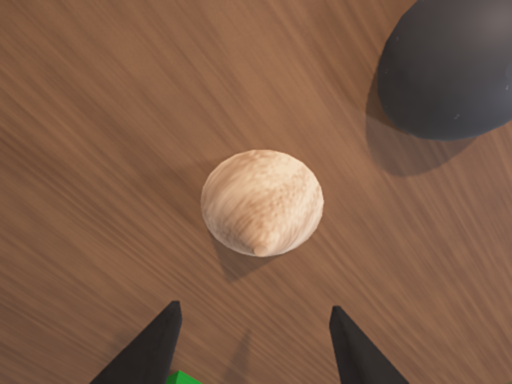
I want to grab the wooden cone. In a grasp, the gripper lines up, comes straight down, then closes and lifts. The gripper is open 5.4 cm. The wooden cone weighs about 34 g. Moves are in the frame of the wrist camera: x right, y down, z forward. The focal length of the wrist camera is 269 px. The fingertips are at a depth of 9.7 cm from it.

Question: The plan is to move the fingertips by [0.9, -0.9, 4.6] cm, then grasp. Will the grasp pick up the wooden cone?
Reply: No.
